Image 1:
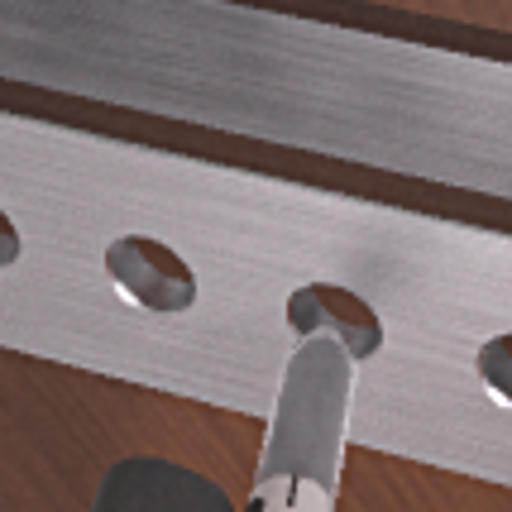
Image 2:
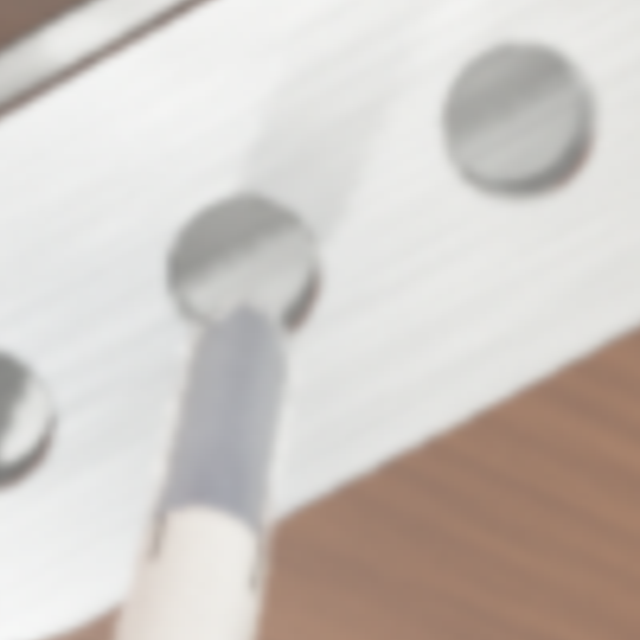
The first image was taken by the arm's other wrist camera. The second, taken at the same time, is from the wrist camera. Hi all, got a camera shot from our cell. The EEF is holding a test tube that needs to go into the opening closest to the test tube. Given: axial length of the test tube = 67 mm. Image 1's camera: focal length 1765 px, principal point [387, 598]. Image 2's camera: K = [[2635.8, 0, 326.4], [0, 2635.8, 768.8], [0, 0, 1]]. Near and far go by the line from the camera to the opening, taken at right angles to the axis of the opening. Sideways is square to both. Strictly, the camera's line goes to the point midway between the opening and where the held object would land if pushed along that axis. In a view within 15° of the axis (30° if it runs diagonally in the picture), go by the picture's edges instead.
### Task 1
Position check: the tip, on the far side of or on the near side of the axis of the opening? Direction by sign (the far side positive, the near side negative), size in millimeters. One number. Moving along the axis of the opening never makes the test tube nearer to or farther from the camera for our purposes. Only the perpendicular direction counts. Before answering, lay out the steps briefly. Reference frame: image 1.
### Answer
Image 1: tip at [327, 332], opening at [334, 324]
Image 2: tip at [252, 302], opening at [244, 274]
Let g be the gap along the axis, d the offset away from image 1's camera, and s the offset to the right in image 1
s ≈ -0.3 mm
In image 1 it looks 1.1 mm out along the axis: 0.72 g + 0.69 d = 1.1
In image 2 it looks 2.1 mm out along the axis: 0.24 g - 0.96 d - 0.1 s = 2.1
Solving: g = 2.9 mm, d = -1.4 mm
Answer: -1.4
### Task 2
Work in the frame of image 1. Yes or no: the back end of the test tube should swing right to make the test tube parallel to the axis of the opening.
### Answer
No
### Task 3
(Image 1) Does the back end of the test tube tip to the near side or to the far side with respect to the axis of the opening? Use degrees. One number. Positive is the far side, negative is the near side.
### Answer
-16
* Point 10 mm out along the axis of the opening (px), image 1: [301, 380]
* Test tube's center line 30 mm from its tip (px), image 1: [295, 490]
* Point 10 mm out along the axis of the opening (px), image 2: [251, 307]
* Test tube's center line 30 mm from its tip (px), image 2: [205, 535]
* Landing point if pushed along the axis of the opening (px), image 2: [250, 292]
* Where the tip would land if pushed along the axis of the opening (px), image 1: [336, 316]
